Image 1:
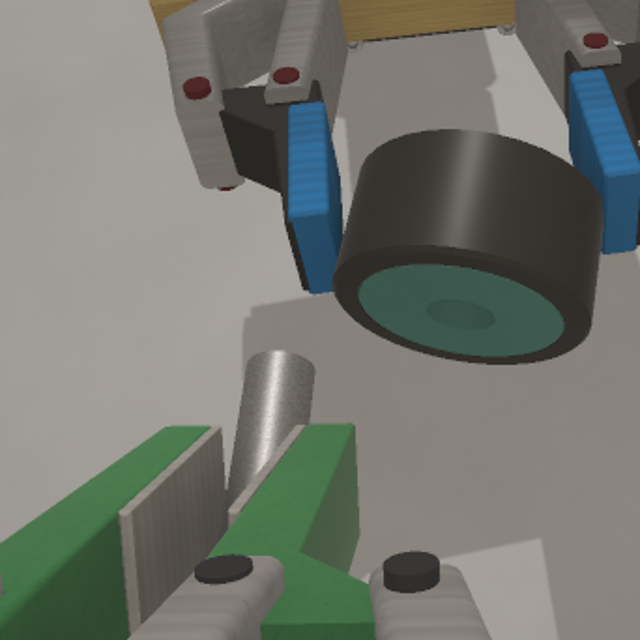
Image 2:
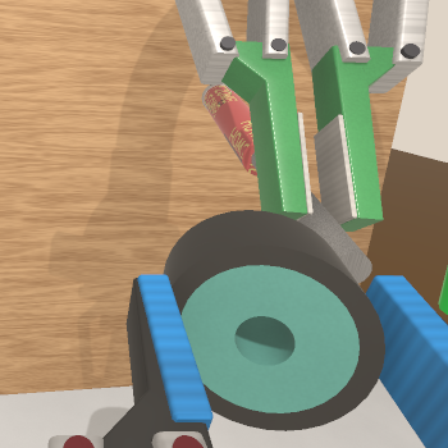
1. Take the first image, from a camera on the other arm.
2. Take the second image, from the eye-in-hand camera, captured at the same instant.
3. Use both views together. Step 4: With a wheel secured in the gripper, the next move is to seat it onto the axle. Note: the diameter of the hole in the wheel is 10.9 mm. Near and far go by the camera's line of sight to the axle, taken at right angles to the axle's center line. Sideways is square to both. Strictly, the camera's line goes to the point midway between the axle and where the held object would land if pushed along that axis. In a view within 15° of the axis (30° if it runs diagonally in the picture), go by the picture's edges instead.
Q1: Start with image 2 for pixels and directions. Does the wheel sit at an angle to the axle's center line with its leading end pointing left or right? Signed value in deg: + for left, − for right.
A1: -2
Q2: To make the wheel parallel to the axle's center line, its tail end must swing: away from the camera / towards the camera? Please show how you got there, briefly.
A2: If it were straight, the wheel would be seen about 42° from end-on
It's seen about 29° from end-on
Its tail end leans 42 - 29 = 13° towards the camera, so its leading end points away from the camera
=> Away
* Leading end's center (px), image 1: (460, 315)
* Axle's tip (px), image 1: (281, 368)
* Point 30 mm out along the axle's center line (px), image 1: (301, 214)
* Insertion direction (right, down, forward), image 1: [0.04, 0.81, -0.58]
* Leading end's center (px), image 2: (250, 289)
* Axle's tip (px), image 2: (350, 269)
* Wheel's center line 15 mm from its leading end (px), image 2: (260, 325)
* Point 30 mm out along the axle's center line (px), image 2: (426, 369)
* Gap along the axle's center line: 9.6 mm
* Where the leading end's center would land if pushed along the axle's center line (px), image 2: (239, 264)
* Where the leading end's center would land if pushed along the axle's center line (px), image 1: (460, 368)
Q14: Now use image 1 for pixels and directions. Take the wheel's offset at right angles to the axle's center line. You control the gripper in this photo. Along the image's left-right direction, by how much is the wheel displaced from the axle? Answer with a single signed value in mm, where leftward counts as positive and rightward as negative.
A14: -26.2 mm
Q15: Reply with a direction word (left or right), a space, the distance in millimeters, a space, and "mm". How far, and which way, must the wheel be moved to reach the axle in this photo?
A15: left 26.2 mm
